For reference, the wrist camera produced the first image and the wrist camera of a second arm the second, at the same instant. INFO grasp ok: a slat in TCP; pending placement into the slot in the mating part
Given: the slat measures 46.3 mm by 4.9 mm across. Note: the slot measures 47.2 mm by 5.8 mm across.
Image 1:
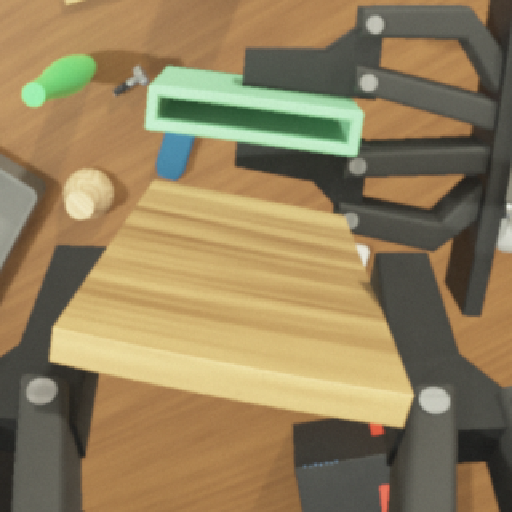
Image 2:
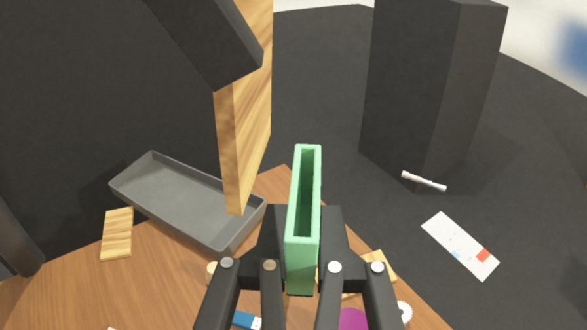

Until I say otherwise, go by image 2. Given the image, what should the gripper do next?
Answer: Tilt the slat's rear end 3 deg left, pivoting on its tip. Twist it 3 deg counterclockwise, as seen from its rear end. Shift the slat 19.5 mm right and 1.8 mm toward the camera. Then slide it straight in.
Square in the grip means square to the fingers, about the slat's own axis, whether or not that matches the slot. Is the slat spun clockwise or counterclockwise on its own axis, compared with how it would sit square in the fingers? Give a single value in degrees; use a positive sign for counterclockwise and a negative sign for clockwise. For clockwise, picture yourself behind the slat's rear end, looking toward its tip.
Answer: -10
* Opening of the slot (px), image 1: (254, 120)
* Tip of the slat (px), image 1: (247, 207)
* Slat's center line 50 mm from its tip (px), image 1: (241, 275)
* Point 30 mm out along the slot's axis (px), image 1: (254, 148)
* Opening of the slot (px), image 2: (305, 185)
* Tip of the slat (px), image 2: (251, 168)
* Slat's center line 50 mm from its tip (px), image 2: (248, 29)
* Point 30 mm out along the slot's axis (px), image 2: (307, 116)
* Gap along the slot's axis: 8.1 mm
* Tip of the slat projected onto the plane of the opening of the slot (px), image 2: (253, 184)
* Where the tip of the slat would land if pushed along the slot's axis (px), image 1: (248, 197)
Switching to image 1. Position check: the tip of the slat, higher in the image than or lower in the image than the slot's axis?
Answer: Lower
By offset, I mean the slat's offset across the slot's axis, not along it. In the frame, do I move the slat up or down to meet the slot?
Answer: up
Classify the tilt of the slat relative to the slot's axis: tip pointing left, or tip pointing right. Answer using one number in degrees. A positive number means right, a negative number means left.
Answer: 1
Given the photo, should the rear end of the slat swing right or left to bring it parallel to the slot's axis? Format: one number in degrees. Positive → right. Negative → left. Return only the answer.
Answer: 1
